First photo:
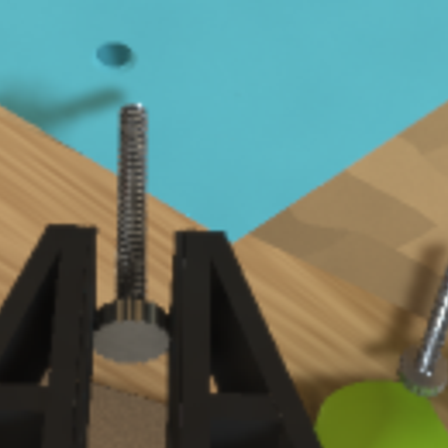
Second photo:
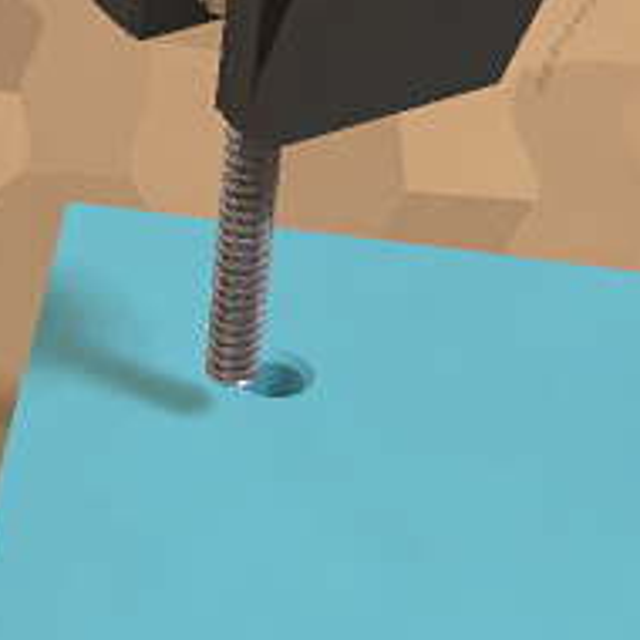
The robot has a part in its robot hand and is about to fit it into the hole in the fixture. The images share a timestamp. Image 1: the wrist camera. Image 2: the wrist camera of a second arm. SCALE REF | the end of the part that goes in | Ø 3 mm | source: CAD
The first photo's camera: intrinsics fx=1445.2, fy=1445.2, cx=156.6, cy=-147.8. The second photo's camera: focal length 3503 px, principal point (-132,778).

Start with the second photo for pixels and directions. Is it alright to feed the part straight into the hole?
Not yet. Tilt the part's rear end 3° farther from the camera, pivoting on its tip. Shift the part 2.2 mm right and 4.5 mm farther from the camera. Then push it straight in.
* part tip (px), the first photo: (133,111)
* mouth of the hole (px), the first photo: (113,58)
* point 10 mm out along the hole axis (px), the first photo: (108,133)
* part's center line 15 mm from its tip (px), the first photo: (131,235)
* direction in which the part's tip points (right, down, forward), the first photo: [0.00, -0.65, 0.76]
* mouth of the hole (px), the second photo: (272,372)
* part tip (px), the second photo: (231,372)
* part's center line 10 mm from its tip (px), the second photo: (246,221)
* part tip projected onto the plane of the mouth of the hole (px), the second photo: (226,416)
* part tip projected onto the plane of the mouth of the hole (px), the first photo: (134,90)
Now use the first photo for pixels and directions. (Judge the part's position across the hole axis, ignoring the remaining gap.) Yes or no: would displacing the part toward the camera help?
Yes
